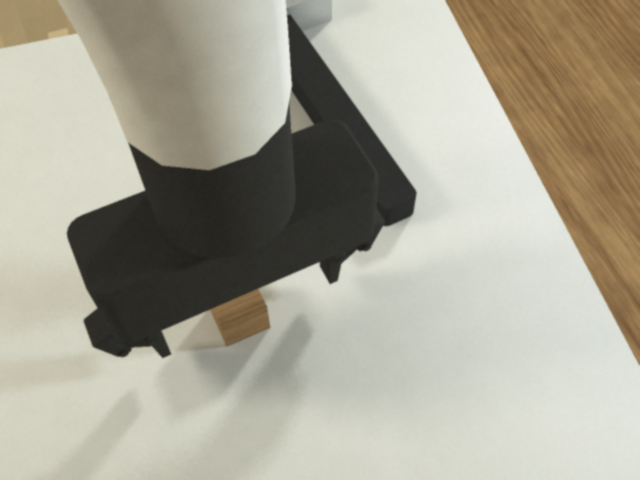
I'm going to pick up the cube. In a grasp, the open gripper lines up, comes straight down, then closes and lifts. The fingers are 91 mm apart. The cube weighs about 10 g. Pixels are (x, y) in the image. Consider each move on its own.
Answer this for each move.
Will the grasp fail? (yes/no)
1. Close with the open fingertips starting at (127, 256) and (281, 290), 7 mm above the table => yes
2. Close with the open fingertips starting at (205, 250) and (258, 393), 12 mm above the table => no
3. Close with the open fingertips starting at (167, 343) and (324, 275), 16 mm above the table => no
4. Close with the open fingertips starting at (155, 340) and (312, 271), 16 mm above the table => no
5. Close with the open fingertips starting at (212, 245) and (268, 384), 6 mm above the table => no
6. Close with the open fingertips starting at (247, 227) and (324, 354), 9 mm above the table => yes
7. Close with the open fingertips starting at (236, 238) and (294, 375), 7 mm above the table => no
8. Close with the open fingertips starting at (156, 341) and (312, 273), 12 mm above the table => no
